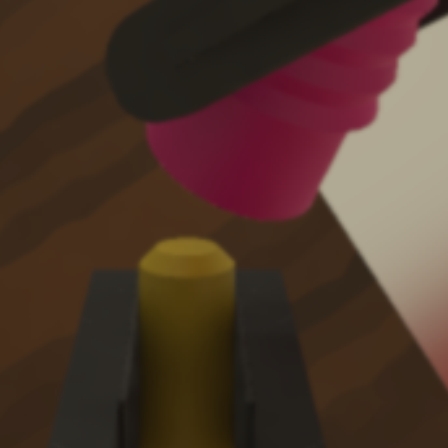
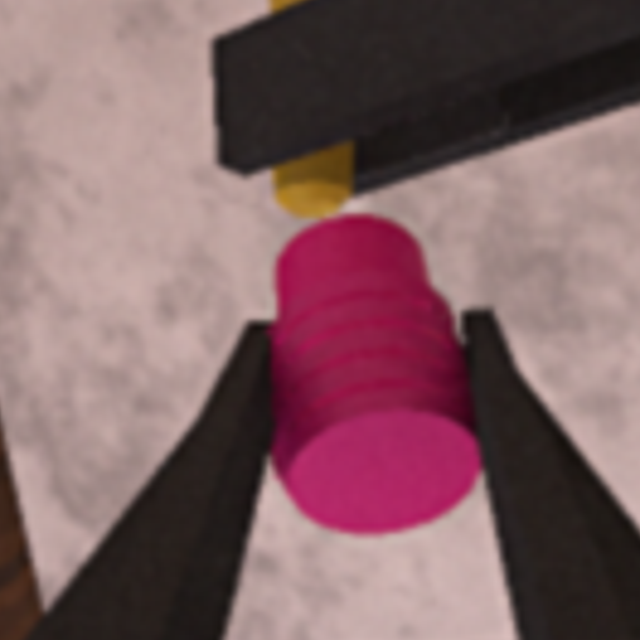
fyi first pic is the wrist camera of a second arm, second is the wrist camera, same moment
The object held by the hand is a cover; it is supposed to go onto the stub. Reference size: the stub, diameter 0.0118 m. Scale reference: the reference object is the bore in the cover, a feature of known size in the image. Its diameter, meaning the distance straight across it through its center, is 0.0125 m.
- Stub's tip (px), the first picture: x=186, y=246
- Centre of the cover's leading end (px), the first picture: x=230, y=159
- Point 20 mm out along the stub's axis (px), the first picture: x=187, y=86
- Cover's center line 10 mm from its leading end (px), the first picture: x=263, y=89
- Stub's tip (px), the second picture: x=313, y=209
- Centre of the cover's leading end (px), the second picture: x=349, y=271
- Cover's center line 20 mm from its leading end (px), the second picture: x=368, y=376
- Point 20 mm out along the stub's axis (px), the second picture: x=318, y=340
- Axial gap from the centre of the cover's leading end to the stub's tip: 12.6 mm
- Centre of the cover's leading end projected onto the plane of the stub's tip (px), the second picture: x=346, y=185
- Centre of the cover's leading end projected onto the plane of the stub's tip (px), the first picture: x=230, y=268
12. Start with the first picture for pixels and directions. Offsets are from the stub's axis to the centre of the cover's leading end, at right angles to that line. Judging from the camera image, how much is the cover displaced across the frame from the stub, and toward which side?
5.2 mm toward the right
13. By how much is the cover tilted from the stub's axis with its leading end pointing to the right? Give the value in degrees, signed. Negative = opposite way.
-22
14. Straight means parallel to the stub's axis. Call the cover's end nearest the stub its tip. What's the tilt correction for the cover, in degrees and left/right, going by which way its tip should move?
22° right
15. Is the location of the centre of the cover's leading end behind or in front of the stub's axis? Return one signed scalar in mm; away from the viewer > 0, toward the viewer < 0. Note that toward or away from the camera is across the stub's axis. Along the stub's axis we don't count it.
-9.3
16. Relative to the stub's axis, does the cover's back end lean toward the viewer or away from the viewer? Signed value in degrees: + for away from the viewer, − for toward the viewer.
-22
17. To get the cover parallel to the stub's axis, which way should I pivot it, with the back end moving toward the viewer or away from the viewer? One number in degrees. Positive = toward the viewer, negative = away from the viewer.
-22
